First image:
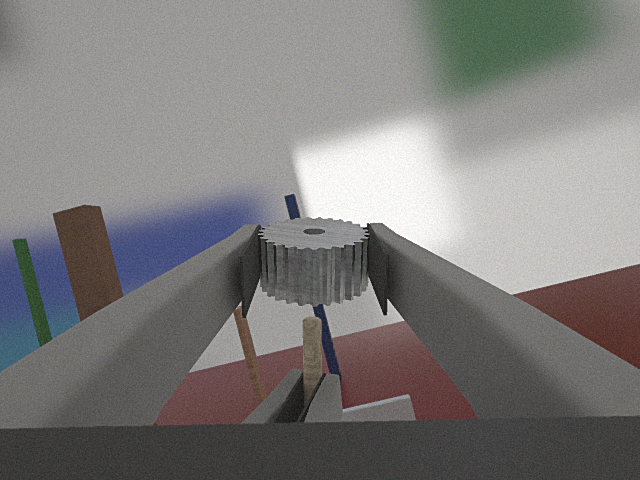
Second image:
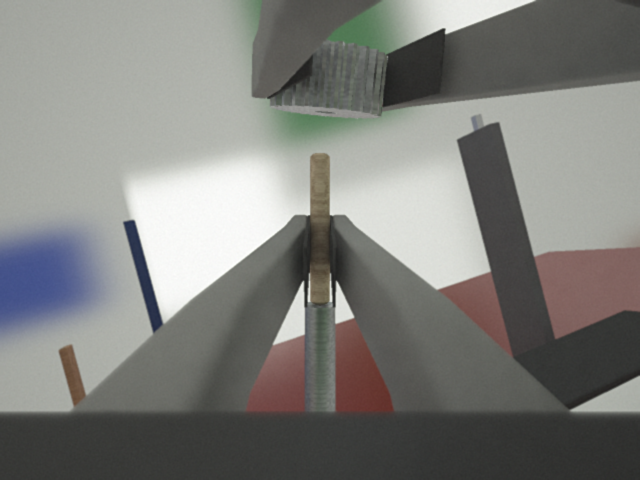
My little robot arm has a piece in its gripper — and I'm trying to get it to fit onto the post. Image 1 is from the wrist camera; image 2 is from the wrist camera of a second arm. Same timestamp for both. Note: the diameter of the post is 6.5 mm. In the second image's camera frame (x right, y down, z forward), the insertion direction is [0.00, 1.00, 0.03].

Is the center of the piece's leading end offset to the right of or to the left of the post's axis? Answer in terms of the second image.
Right
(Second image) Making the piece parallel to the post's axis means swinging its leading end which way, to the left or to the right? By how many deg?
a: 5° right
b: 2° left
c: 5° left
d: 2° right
a
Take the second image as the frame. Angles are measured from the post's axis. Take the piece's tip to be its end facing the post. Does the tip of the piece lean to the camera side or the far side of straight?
It leans to the far side, by 10°.
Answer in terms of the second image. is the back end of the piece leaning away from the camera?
no
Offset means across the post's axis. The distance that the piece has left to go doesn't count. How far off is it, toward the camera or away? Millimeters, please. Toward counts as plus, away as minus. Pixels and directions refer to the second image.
+1.9 mm
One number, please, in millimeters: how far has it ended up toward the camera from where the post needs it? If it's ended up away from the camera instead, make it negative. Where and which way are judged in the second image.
+1.9 mm
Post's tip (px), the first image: (311, 318)
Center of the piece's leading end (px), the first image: (314, 282)
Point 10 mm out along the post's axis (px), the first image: (311, 290)
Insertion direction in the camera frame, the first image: [0.01, 0.99, 0.11]
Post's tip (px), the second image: (320, 154)
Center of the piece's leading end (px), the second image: (325, 112)
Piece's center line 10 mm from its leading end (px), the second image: (328, 80)
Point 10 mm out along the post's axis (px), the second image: (320, 123)
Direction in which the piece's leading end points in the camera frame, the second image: [-0.09, 0.97, 0.21]
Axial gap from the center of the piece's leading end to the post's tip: 13.2 mm
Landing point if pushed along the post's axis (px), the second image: (325, 153)
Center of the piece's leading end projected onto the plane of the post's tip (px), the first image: (314, 320)
